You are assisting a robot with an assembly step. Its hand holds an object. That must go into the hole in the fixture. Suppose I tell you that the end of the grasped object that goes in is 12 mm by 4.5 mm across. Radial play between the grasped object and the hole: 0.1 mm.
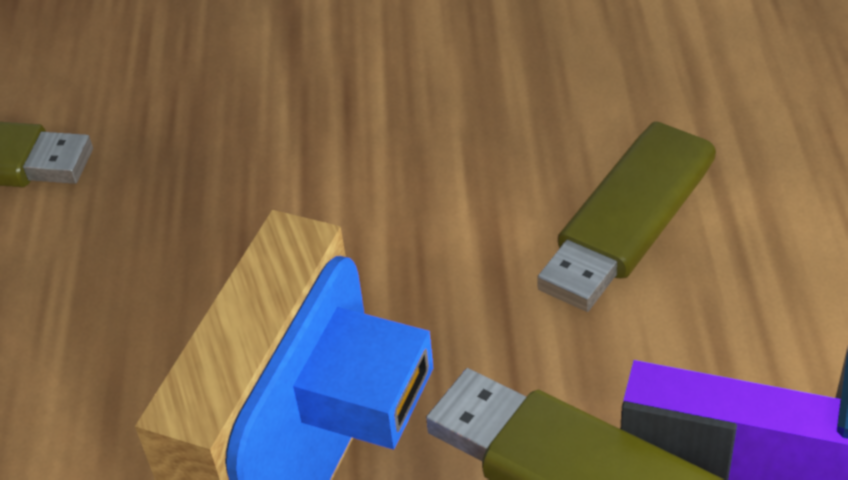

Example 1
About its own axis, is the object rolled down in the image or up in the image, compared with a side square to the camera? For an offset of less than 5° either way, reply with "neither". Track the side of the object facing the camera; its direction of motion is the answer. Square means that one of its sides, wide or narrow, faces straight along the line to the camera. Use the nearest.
up
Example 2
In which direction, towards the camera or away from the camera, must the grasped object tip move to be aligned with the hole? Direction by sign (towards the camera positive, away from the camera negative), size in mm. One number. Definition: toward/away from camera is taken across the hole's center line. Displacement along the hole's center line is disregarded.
0.0
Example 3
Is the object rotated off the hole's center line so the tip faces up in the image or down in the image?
up
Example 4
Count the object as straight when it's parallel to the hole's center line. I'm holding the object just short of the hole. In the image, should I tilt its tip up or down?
Down
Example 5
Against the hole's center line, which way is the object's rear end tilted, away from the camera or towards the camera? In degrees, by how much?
7.5° towards
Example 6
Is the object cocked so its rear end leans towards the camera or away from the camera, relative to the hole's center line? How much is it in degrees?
7.5° towards
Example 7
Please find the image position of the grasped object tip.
(446, 399)
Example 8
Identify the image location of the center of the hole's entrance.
(411, 389)
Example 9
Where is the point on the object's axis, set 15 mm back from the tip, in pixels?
(525, 439)
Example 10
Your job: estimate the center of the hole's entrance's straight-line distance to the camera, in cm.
23.3 cm
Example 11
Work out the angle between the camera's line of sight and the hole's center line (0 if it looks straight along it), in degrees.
73.6
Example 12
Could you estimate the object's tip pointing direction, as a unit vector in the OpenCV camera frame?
[-0.82, -0.37, 0.43]
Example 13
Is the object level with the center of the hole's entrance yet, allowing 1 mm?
no
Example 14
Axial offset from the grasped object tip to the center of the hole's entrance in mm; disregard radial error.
6.2 mm
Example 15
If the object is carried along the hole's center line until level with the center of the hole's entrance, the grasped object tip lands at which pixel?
(411, 389)
